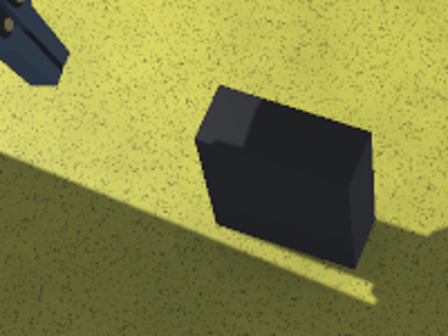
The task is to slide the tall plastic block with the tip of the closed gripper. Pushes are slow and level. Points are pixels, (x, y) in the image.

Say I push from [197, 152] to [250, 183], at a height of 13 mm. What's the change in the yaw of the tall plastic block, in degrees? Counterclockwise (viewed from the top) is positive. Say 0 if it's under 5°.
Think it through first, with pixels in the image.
In the image, it goes mostly right.
The center of mass is at [289, 180]. Projected to the push's height, it's at [294, 209].
The push's line passes through the center of mass.
Pushing right, through the center of mass, slides it with almost no turn.
Answer: 0
